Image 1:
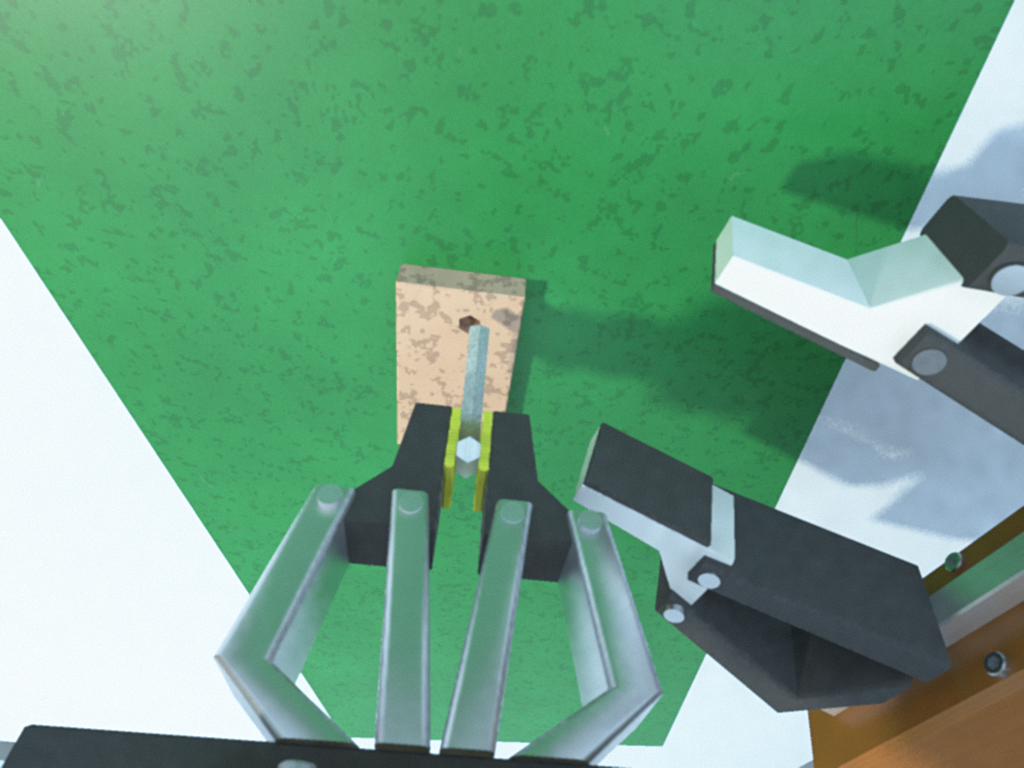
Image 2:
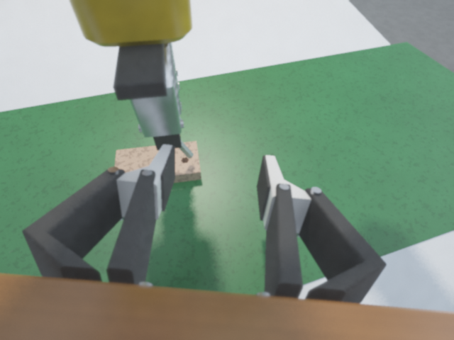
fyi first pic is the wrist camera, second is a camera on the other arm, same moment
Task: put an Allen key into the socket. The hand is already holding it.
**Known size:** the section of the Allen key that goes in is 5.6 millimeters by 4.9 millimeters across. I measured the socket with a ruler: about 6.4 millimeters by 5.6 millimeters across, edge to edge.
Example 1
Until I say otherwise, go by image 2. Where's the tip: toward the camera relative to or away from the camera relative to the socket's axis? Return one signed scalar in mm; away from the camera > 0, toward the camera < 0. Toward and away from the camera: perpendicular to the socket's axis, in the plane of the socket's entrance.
-3.0
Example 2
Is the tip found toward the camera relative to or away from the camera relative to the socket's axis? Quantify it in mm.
3.0 mm toward
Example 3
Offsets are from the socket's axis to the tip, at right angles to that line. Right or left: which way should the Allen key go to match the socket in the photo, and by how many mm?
Left, 4.6 mm
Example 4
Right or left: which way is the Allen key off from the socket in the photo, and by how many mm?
Right, 4.6 mm
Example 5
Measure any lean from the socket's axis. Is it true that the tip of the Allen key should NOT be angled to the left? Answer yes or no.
no
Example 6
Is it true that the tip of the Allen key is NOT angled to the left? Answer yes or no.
yes
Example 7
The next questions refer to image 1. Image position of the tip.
(479, 328)
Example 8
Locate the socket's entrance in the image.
(469, 324)
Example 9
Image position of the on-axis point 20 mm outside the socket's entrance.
(462, 375)
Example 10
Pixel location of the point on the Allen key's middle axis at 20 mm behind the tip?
(472, 403)
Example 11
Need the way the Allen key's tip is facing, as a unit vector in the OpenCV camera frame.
[0.07, -0.93, 0.37]
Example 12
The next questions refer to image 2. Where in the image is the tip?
(190, 155)
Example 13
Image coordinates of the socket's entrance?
(184, 160)
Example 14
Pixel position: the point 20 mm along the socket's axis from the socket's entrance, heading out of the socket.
(181, 141)
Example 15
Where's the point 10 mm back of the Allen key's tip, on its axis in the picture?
(183, 148)
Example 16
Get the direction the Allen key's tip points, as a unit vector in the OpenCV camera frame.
[0.40, 0.50, 0.77]
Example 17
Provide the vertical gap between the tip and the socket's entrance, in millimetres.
7.2
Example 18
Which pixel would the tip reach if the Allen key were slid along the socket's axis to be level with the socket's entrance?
(191, 162)
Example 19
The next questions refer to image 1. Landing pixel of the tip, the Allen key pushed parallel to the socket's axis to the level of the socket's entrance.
(481, 311)
